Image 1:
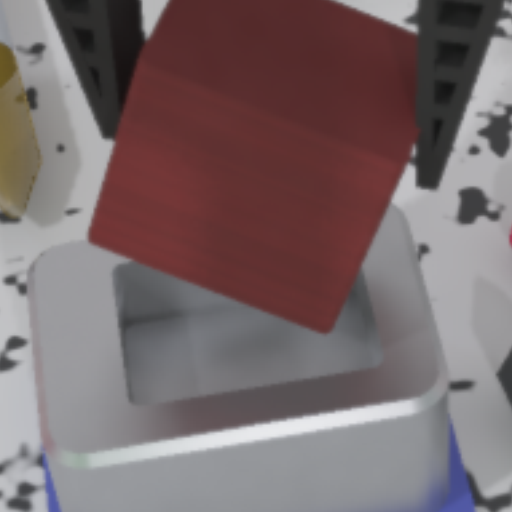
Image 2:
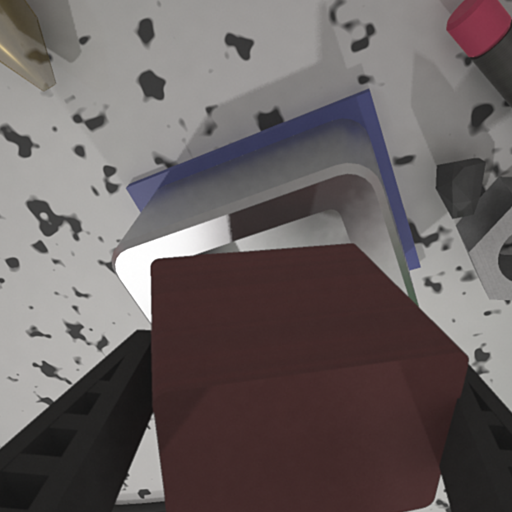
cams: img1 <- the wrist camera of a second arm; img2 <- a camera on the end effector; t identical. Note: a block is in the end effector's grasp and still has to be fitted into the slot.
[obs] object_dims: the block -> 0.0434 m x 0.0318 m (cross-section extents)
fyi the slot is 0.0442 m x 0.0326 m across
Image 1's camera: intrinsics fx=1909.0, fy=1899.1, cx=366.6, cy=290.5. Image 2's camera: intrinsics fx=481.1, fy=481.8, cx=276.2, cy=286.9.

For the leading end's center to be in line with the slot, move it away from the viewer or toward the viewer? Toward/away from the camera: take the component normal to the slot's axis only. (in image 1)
Toward
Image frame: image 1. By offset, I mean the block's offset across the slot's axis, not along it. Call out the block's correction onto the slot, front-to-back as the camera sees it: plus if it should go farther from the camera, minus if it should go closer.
-5.1 mm
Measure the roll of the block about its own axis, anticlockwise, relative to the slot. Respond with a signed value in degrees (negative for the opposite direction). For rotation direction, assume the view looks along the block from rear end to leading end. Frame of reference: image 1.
-24
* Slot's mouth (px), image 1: (244, 313)
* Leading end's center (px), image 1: (233, 227)
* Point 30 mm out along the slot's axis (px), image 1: (230, 198)
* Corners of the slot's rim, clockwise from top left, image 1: (110, 264), (352, 226), (386, 365), (129, 408)
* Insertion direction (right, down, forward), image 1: [0.03, 0.64, 0.77]
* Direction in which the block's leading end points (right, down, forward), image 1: [-0.30, 0.65, 0.70]
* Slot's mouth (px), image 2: (274, 290)
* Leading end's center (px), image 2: (259, 317)
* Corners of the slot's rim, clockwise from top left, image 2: (166, 263), (337, 206), (377, 316), (224, 356)
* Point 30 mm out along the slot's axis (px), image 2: (261, 376)
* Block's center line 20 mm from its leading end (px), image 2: (281, 373)
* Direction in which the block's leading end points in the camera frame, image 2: [-0.24, -0.45, 0.86]
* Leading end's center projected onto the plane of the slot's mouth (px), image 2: (266, 274)
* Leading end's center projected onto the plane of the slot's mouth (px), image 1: (241, 291)
